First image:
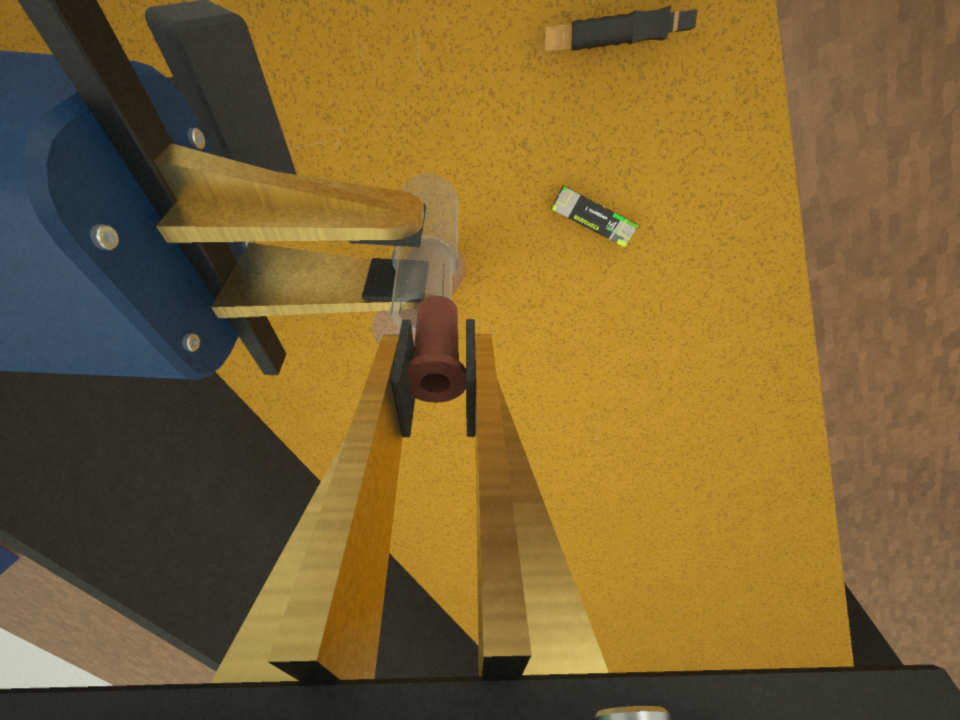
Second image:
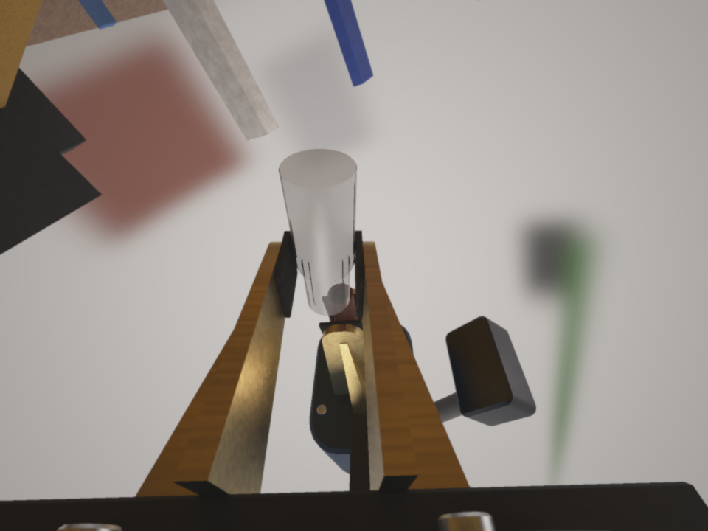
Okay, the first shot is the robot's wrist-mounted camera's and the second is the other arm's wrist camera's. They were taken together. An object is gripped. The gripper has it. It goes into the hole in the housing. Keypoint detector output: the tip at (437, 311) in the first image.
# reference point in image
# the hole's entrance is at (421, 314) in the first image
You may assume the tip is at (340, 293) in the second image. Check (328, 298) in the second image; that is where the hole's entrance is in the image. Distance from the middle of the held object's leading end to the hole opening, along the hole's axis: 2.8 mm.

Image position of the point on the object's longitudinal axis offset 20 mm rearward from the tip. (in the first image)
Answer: (435, 377)
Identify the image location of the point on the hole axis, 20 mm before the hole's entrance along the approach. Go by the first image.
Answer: (415, 383)
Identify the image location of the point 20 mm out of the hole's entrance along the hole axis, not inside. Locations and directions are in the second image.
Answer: (331, 328)
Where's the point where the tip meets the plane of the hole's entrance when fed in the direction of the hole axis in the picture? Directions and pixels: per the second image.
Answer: (340, 288)
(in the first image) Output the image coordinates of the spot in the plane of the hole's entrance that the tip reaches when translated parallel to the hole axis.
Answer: (438, 303)
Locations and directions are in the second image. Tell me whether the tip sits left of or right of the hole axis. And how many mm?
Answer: Right, 4.2 mm
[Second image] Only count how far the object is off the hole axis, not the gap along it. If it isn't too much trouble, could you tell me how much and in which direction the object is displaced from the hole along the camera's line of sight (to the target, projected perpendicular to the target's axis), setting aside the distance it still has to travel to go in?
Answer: 3.9 mm away from the camera
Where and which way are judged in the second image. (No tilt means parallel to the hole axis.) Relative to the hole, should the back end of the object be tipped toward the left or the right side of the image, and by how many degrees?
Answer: Toward the left side, 7 degrees
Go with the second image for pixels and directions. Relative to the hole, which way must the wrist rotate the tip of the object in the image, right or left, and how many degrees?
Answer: Right, 7 degrees
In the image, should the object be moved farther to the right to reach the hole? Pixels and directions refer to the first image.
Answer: No
